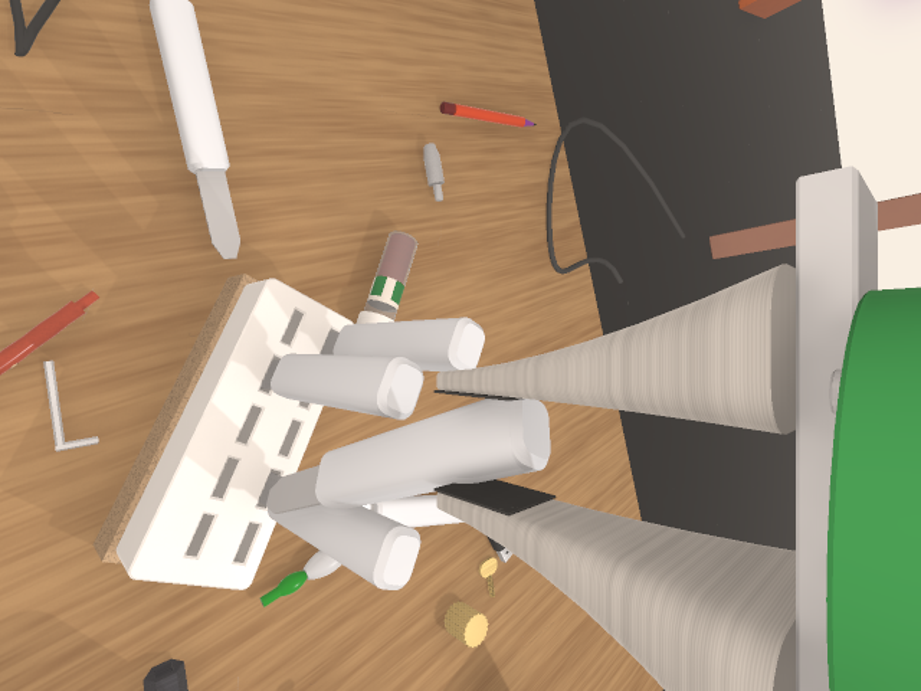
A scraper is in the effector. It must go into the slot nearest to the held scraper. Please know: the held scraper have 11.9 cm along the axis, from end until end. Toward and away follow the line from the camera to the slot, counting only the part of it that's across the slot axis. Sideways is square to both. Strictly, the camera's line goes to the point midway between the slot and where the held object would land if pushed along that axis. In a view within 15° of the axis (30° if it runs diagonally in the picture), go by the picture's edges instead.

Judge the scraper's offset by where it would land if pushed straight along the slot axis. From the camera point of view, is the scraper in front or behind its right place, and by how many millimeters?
Behind, 6.0 mm
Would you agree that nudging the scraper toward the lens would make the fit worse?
No
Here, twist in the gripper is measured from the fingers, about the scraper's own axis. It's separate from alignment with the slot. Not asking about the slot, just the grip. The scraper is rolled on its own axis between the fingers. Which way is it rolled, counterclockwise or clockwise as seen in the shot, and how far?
Clockwise, 25°
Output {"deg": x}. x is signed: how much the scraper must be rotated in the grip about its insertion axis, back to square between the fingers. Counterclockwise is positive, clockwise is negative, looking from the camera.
{"deg": 25}
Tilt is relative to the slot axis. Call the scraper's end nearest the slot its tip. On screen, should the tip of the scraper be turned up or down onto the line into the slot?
up
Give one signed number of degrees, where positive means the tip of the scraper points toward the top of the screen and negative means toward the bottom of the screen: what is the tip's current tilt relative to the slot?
-19
